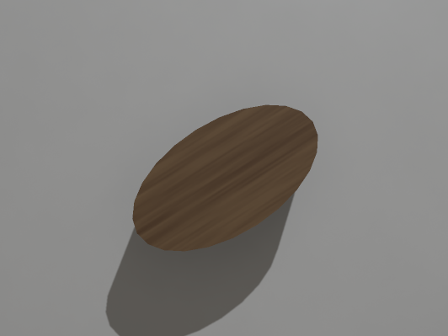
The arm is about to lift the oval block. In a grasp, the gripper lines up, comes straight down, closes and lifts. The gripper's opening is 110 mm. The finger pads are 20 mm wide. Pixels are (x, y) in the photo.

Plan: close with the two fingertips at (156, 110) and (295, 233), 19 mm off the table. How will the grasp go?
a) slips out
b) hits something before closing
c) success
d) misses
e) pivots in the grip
c
